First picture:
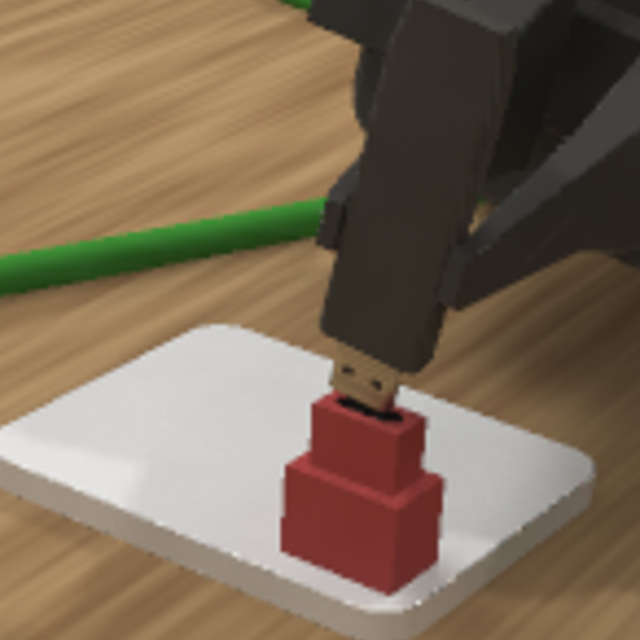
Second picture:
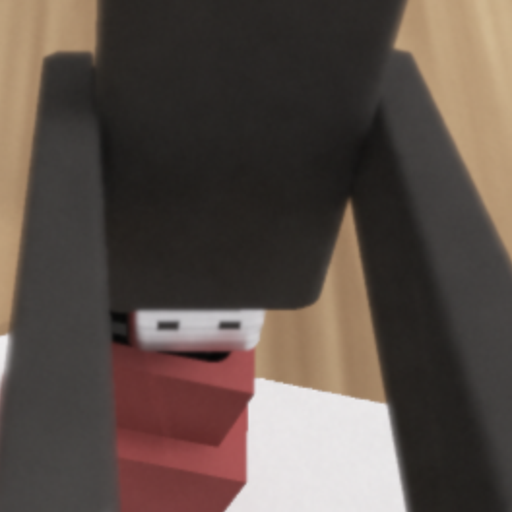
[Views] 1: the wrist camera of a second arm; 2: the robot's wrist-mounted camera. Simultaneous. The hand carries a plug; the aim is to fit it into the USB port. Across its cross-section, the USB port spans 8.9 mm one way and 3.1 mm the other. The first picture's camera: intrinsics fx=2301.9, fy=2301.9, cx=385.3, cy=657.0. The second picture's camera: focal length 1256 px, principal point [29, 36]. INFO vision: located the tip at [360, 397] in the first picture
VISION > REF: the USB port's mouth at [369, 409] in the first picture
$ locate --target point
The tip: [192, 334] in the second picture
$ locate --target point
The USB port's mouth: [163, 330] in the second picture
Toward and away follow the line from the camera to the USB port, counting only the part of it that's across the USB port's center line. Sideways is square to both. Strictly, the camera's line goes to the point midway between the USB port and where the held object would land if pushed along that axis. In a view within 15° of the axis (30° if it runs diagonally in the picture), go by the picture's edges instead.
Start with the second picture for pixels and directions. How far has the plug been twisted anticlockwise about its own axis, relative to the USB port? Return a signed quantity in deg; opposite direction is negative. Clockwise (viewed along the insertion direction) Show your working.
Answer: Across its tip, its midline runs from [126, 335] to [258, 334]
Matched to the USB port, that would run from [126, 328] to [259, 341]
So it's rolled about 7° anticlockwise
Answer: 7
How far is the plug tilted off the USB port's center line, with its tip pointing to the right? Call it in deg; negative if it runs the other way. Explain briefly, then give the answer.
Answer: Tip at [192, 334]
20 mm back along its center line: [224, 134]
If it were straight, that would be at [299, 145]
The difference has a component of 70.6 px to the left
At about 20.25 px/mm, that's 70.6 / 20.25 = 3.5 mm
Its tail end leans asin(3.5 / 20) = 10° that way, so its tip points to the right
Answer: 10
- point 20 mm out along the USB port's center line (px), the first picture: [382, 246]
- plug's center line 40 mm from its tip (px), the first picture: [446, 80]
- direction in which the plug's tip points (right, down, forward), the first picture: [-0.23, 0.76, 0.61]
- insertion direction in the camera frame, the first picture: [-0.07, 0.84, 0.54]
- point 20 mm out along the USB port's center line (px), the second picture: [262, 142]
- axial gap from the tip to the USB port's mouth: 0.9 mm
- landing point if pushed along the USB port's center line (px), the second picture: [188, 341]
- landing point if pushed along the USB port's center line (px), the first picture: [360, 404]
